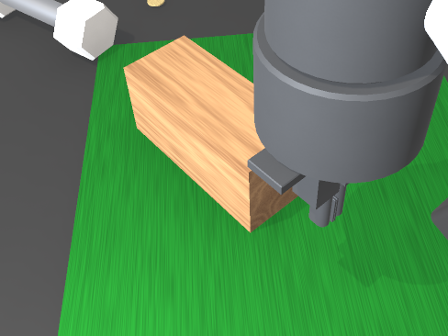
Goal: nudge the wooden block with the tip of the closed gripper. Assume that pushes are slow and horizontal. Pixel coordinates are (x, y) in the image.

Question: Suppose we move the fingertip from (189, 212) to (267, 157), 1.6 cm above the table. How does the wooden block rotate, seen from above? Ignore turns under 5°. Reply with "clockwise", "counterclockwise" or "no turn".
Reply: counterclockwise

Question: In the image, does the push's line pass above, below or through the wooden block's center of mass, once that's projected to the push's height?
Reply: Below it

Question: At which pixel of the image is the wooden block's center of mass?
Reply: (214, 127)

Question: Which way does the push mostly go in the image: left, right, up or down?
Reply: right
